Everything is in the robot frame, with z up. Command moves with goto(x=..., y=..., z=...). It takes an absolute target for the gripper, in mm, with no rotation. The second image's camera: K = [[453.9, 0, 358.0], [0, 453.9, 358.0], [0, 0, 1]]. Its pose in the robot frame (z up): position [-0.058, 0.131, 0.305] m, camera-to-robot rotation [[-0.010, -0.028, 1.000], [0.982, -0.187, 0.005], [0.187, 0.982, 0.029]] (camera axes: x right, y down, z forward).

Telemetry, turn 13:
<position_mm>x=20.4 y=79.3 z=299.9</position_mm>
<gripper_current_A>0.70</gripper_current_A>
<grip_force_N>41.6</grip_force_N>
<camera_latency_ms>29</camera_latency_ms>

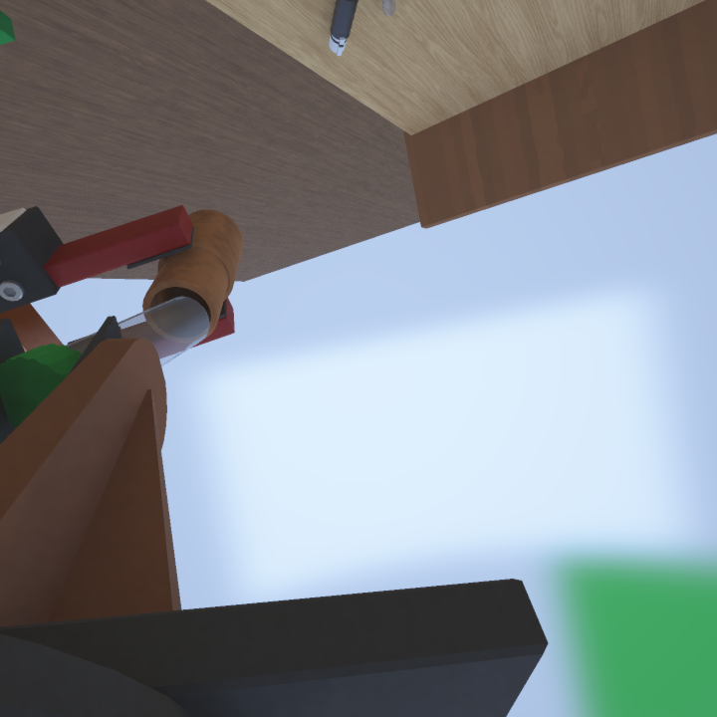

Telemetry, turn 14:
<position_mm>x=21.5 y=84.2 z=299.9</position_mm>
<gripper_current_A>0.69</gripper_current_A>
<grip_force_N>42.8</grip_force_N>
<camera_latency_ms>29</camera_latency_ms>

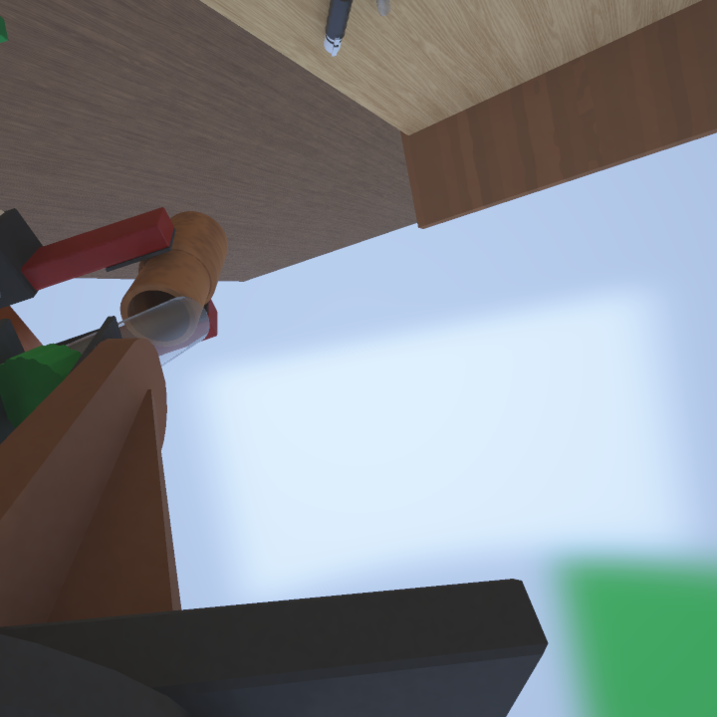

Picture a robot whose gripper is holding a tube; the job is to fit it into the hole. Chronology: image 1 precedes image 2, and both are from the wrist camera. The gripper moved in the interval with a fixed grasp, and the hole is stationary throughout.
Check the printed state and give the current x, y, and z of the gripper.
x=21.5 y=84.2 z=299.9

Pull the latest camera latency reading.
29 ms
